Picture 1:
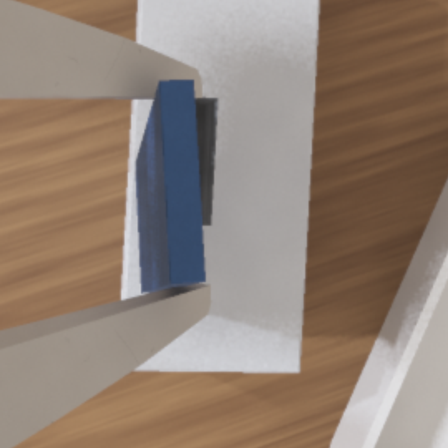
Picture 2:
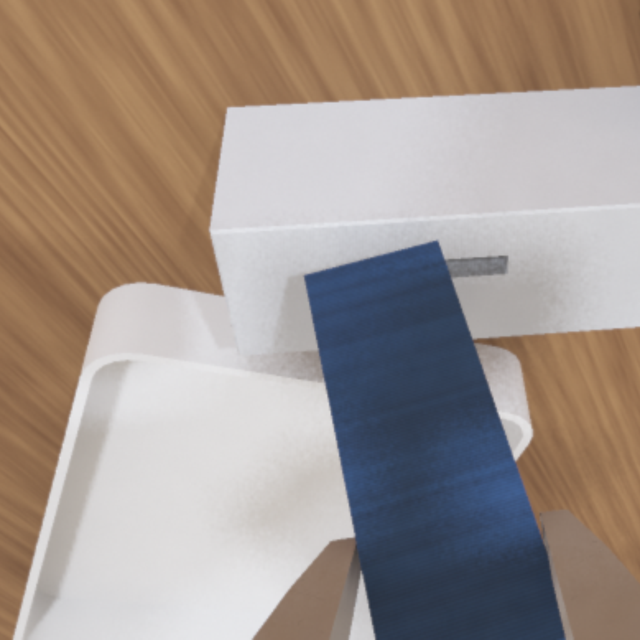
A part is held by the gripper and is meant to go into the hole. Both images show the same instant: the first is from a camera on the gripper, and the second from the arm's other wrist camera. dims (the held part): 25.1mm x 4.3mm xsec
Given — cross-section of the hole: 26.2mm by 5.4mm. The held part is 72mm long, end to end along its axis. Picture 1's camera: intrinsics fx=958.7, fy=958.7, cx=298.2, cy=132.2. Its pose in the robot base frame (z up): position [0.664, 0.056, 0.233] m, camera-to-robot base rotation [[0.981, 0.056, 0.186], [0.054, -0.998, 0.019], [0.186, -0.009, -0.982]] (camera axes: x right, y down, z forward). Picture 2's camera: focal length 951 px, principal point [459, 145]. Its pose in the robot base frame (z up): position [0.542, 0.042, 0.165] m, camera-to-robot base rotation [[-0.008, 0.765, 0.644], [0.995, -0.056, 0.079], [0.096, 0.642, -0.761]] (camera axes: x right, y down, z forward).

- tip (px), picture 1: [149, 227]
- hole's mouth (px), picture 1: [201, 161]
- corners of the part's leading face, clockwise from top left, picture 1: [134, 164], [157, 163], [163, 291], [141, 293]
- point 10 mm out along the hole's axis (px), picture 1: [206, 162]
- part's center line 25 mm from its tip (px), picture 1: [157, 215]
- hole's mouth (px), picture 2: [441, 269]
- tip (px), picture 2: [373, 264]
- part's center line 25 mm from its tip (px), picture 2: [403, 374]
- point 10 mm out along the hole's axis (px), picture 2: [446, 308]
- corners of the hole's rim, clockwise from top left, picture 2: [374, 264], [508, 255], [507, 274], [376, 282]
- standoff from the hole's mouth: 6.9 mm
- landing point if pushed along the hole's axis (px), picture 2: [372, 237]
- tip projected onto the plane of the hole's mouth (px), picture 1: [148, 224]

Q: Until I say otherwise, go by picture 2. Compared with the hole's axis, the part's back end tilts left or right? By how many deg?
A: 10° right

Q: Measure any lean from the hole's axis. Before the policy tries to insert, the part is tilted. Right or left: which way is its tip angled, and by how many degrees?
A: Left, 10 degrees

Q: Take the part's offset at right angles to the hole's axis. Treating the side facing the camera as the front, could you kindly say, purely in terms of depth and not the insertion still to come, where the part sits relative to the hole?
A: In front of it

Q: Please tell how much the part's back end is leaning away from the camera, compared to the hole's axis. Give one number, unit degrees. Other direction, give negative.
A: 1

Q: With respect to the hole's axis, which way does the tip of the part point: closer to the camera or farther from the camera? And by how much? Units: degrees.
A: 1° closer

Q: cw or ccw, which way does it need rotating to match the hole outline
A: cw
